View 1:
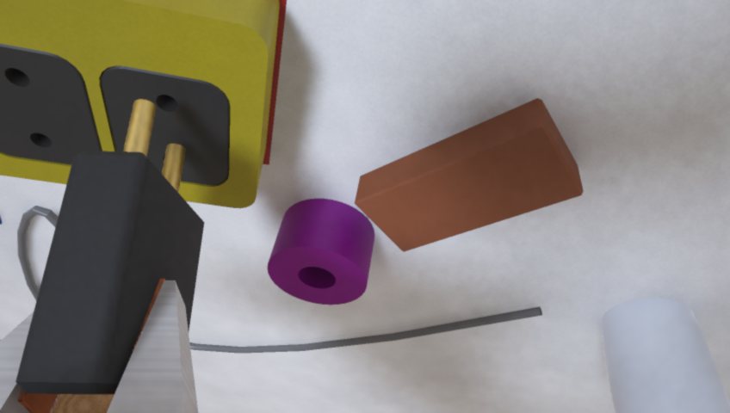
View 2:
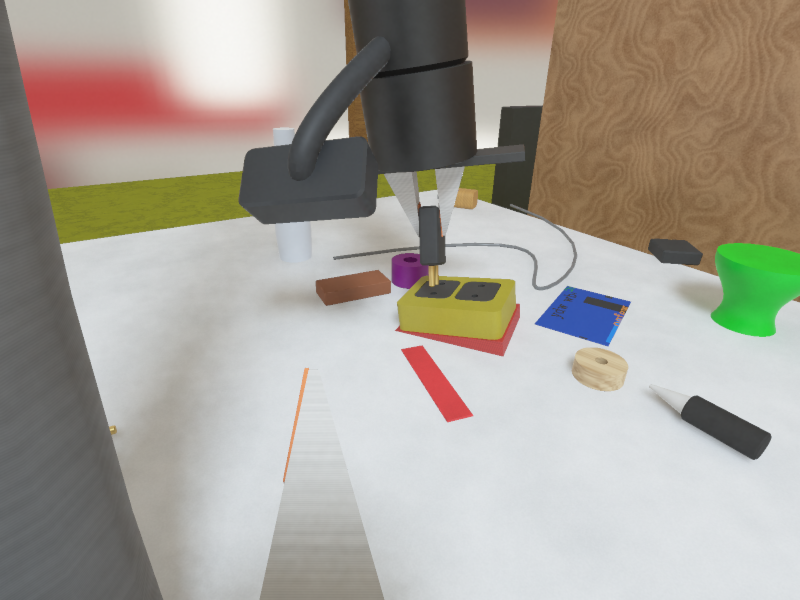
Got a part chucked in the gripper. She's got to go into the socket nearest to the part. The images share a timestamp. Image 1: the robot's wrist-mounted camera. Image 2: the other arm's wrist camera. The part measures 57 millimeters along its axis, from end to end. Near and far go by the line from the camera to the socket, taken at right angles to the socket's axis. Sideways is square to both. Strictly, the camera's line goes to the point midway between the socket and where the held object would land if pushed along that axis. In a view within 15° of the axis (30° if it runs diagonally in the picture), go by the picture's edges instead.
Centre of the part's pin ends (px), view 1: (162, 126)
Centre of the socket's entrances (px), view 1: (170, 133)
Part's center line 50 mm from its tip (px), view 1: (119, 353)
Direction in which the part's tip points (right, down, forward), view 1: [0.01, -0.93, 0.36]
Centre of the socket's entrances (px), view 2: (437, 288)
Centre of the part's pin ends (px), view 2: (434, 285)
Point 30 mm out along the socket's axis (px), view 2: (434, 251)
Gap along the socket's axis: 5.0 mm
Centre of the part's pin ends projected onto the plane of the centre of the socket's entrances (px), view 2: (434, 291)
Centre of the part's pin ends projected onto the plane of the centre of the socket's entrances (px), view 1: (168, 112)

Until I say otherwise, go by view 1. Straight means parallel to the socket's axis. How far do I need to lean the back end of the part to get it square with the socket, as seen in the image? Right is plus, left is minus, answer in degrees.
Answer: -9.2°

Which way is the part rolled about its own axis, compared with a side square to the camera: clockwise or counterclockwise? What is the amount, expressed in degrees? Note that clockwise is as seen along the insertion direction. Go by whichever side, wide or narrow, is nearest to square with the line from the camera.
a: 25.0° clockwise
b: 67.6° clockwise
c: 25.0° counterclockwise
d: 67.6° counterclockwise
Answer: c

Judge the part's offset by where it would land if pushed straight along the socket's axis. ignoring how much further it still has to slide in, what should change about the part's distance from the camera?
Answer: make it farther

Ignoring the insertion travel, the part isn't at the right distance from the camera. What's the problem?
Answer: It's too close to the camera.

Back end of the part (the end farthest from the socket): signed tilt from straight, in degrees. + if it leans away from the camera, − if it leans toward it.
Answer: 16.7°

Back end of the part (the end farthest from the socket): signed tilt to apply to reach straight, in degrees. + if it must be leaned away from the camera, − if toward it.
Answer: -16.7°

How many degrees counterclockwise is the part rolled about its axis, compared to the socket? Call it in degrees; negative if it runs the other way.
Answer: 11.7

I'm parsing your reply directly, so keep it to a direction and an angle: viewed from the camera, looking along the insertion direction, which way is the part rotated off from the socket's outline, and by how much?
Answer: counterclockwise 11.7°

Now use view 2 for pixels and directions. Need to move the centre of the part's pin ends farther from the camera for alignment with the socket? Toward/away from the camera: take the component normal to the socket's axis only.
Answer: Yes

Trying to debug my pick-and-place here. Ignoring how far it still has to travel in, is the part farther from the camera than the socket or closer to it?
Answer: Closer
